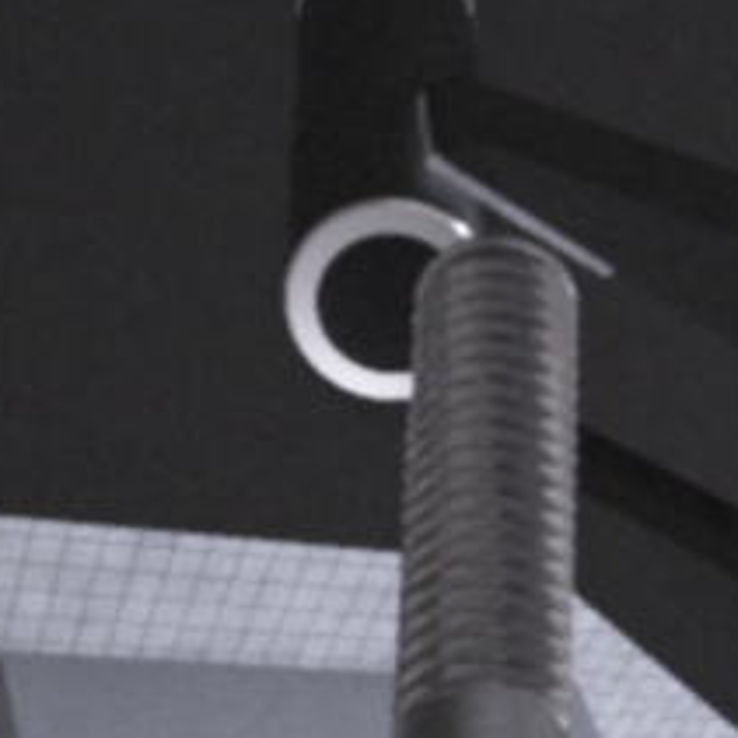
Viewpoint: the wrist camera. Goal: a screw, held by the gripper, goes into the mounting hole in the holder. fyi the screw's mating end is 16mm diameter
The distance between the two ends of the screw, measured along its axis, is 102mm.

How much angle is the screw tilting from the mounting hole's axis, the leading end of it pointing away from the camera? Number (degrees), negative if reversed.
-13

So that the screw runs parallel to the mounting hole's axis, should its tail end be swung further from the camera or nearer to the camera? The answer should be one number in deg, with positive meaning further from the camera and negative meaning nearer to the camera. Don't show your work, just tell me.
-13
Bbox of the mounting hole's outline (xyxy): [314, 232, 467, 374]
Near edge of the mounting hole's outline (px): (385, 232)
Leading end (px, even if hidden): (496, 296)
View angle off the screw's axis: 43°

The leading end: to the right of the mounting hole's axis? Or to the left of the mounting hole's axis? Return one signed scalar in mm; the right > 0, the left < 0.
11

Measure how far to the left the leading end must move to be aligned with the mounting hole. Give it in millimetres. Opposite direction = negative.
11
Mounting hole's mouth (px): (391, 306)
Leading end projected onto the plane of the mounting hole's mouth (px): (490, 230)

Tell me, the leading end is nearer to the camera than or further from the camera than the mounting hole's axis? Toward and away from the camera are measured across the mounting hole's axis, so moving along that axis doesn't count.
Nearer

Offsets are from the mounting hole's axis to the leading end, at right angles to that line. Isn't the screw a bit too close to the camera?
Yes
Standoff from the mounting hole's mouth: 13 mm
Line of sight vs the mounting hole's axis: 30°

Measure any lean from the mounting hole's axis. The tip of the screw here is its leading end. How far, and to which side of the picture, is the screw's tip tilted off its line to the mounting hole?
5° to the right
